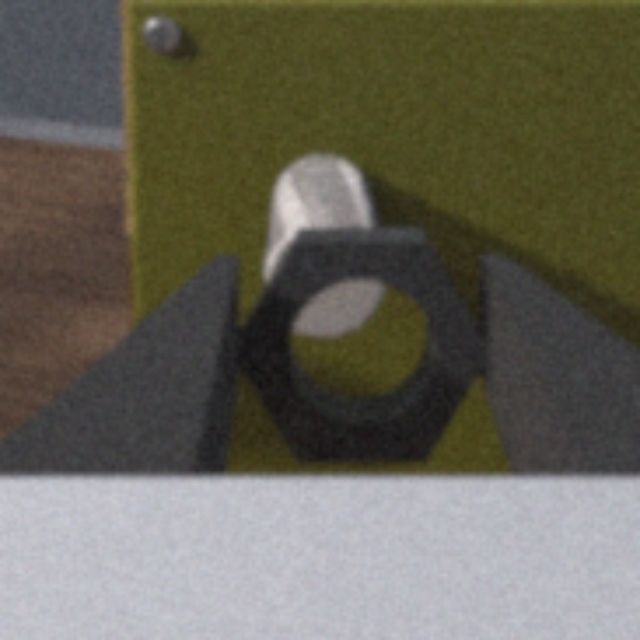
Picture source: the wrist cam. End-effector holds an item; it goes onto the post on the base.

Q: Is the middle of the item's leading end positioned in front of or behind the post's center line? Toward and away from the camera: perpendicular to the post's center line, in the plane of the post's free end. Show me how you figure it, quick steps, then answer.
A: Leading end at (359, 330), post at (325, 282)
Gap along the axis ≈ 12.0 mm
Pushed straight on, it lands at (356, 304)
Its miss has a component of 24.4 px away from the viewer
Scale that way ≈ 7.46 px/mm
Offset = 24.4 / 7.46 = 3.3 mm
Final answer: behind
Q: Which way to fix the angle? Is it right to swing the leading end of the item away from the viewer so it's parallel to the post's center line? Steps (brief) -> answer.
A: If it were straight, the item would be seen about 17° from end-on
It's seen about 11° from end-on
Its rear end leans 17 - 11 = 6° toward the viewer, so its leading end points away from the viewer
Final answer: no
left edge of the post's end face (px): (269, 285)
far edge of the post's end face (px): (328, 335)
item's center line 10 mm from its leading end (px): (361, 346)
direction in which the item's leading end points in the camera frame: [0.00, -0.10, 1.00]
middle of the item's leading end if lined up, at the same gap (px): (325, 307)
